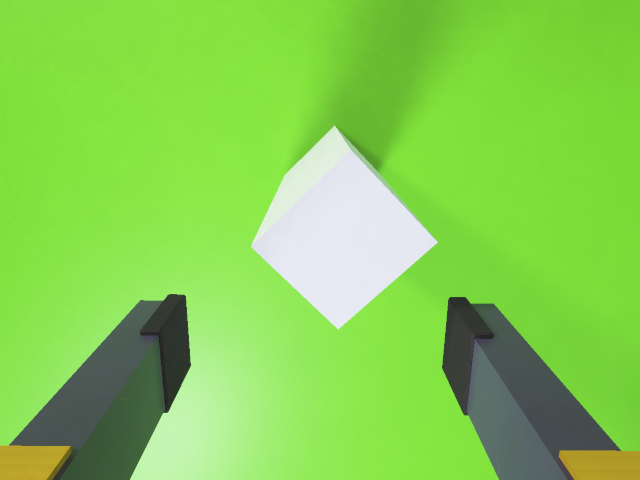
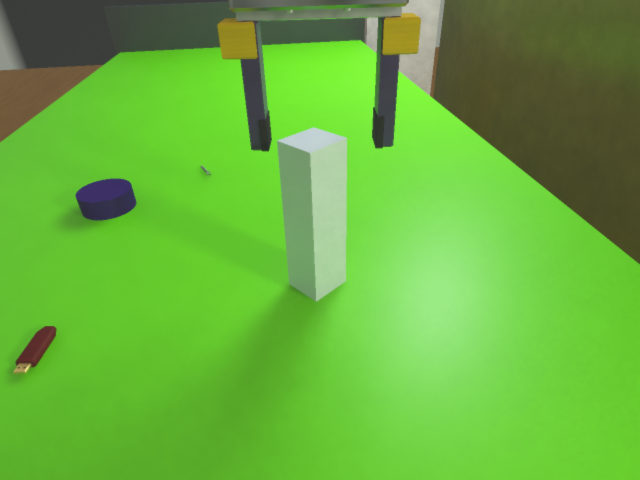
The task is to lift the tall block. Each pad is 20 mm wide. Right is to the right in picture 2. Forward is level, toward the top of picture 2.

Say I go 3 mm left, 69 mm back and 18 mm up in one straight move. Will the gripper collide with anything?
No.
